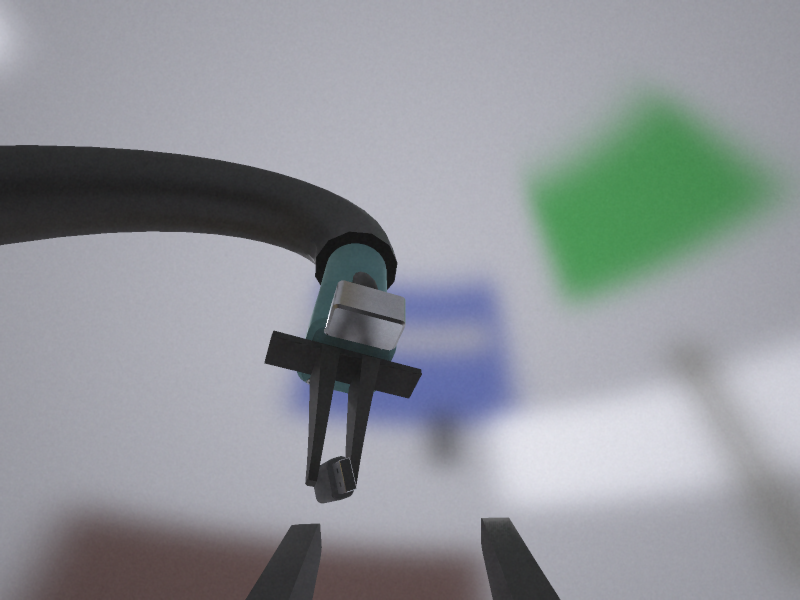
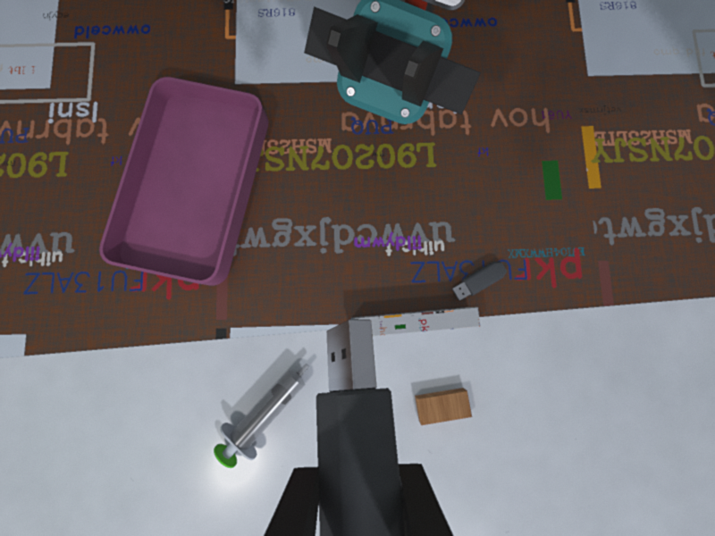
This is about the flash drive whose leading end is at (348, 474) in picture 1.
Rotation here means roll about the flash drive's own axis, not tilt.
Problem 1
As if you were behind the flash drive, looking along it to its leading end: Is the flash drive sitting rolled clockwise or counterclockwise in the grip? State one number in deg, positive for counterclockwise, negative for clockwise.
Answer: -26.1
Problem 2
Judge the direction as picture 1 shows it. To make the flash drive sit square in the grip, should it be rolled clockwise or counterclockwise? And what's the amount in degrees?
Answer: 26.1 deg clockwise
